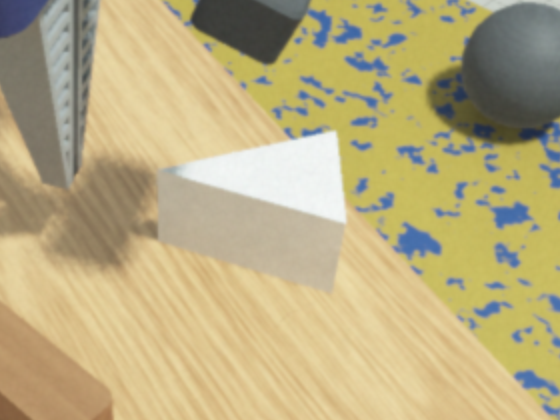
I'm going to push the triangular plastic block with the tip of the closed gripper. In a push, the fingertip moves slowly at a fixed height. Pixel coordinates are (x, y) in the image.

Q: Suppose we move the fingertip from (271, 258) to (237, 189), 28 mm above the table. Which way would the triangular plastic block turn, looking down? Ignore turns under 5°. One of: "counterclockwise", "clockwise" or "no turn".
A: clockwise
